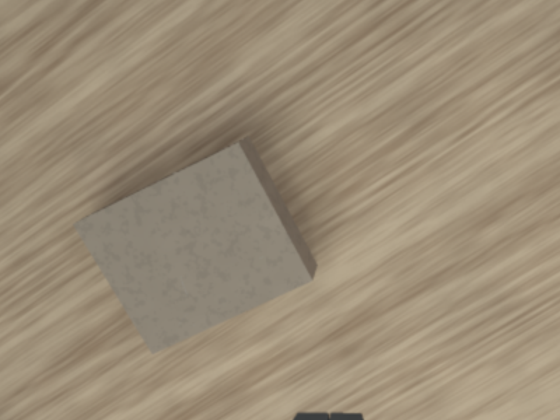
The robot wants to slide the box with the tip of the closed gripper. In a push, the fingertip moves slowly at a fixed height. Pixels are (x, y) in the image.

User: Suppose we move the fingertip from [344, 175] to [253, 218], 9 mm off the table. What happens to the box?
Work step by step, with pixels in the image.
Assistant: In the image, it goes mostly left.
The center of mass is at [200, 245].
The push's line passes through the center of mass.
Pushing left, through the center of mass, slides it with almost no turn.
Answer: It slides along with almost no turn.
